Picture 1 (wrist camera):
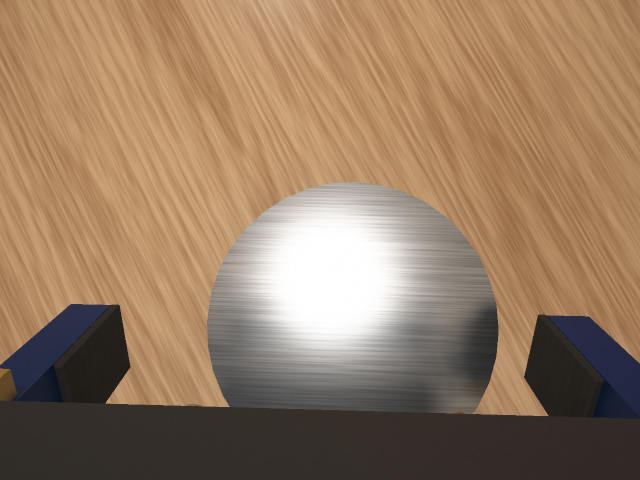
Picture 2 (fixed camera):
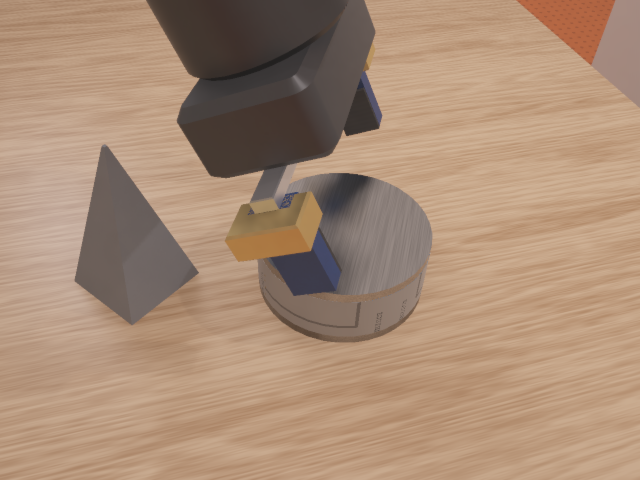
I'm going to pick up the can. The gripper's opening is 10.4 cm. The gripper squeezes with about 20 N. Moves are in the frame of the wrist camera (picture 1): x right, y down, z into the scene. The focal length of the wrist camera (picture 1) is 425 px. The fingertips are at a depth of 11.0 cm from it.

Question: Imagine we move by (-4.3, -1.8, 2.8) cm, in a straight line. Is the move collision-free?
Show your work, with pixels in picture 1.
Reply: Path of the gripper's tip: (326, 341) to (193, 265)
Height above the table: 5.0 cm to 2.3 cm
After 2.2 cm, a finger hits the can at (446, 338).
Answer: No.
